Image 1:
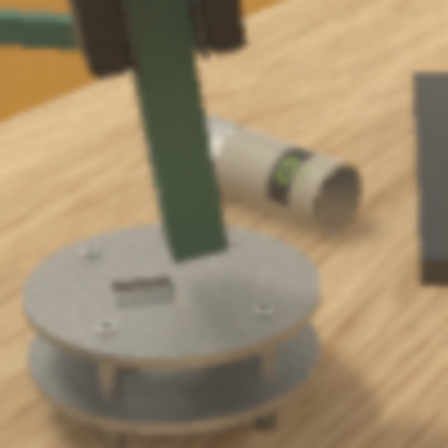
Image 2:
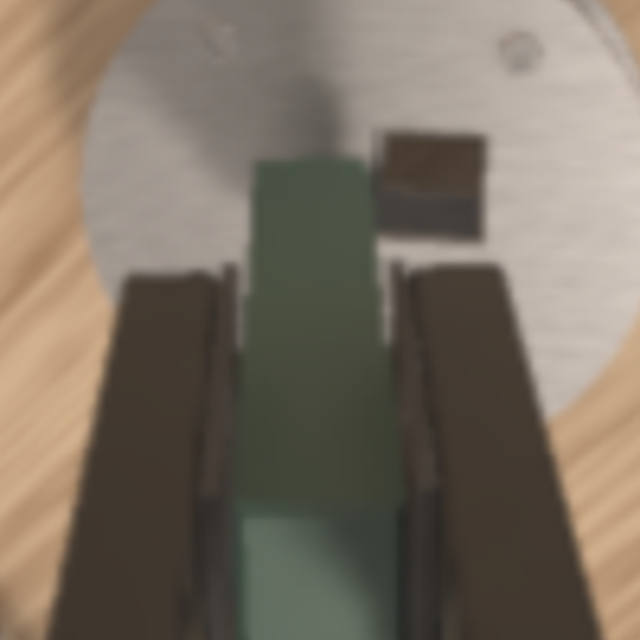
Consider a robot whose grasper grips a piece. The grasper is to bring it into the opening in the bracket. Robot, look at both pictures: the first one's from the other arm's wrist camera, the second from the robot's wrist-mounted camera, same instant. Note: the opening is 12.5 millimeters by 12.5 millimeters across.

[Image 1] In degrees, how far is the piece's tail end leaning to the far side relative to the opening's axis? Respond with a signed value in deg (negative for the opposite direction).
-1
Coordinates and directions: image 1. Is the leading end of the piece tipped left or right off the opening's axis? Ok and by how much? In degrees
8 degrees right
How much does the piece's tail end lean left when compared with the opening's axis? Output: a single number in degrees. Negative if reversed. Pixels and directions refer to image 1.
+8
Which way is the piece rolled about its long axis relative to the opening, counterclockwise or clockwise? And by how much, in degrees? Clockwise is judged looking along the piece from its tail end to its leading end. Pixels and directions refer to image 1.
2 degrees counterclockwise
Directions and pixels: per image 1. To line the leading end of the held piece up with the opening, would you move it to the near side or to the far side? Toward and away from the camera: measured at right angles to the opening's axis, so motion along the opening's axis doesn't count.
near side
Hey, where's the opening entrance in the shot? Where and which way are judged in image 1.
(144, 291)
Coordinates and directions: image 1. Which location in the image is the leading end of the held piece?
(196, 248)
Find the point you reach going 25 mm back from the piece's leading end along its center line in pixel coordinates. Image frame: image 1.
(177, 141)
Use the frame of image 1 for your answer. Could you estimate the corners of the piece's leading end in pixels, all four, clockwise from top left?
(168, 244), (215, 232), (225, 252), (177, 263)
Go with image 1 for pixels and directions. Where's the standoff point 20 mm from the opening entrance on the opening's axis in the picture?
(140, 206)
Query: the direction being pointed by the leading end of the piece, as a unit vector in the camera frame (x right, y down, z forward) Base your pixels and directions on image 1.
[0.11, 0.90, 0.43]
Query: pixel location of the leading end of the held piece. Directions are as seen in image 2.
(311, 209)
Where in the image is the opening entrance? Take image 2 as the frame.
(426, 187)
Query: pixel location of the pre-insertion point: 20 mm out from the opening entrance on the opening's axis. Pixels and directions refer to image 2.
(412, 258)
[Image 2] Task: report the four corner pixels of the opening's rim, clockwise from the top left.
(371, 130), (486, 136), (482, 244), (368, 237)
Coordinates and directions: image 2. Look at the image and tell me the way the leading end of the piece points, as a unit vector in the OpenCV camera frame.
[-0.01, -0.23, 0.97]
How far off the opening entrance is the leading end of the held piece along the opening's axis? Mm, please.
9 mm
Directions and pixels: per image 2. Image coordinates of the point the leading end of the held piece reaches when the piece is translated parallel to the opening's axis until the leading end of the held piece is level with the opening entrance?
(322, 178)
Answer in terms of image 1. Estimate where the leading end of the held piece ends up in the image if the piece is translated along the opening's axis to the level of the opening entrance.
(197, 286)
